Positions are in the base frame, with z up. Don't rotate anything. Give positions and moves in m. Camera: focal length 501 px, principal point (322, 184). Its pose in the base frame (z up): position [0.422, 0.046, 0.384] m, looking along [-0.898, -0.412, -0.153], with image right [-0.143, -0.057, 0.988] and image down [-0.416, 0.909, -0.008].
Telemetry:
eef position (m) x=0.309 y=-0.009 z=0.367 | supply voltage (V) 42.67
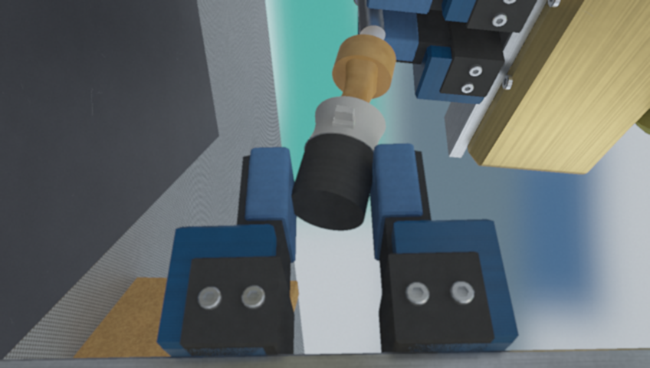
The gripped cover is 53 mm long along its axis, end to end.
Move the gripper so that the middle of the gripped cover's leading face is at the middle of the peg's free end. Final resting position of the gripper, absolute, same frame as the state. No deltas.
x=0.307 y=-0.018 z=0.368

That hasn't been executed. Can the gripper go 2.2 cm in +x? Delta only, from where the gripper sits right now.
x=0.022 y=0.000 z=0.000
